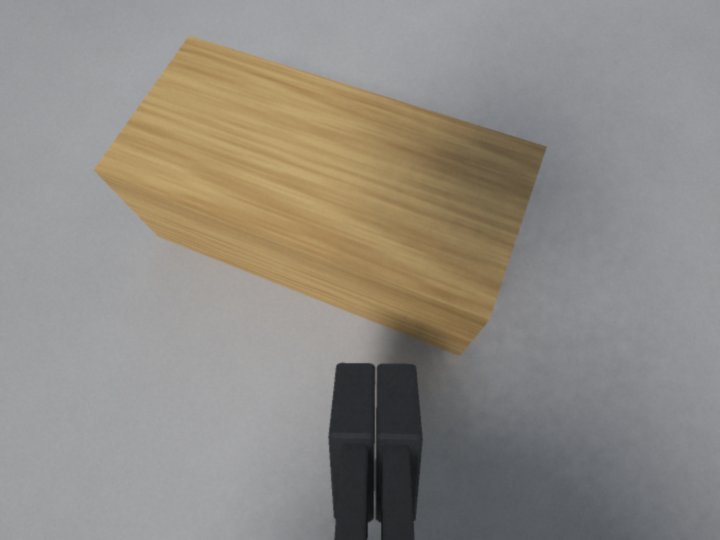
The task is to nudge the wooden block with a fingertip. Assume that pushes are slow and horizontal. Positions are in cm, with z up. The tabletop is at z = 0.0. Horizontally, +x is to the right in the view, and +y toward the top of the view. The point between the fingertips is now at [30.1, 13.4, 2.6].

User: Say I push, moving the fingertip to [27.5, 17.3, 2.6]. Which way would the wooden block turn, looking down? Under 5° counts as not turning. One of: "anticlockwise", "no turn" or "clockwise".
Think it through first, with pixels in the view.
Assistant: The push goes from [375, 406] to [246, 205].
In the view, it goes mostly up.
The center of mass is at [326, 197]. Projected to the push's height, it's at [321, 171].
The push's line passes left of the center of mass.
Pushing up, left of the center of mass, turns it clockwise.
Answer: clockwise
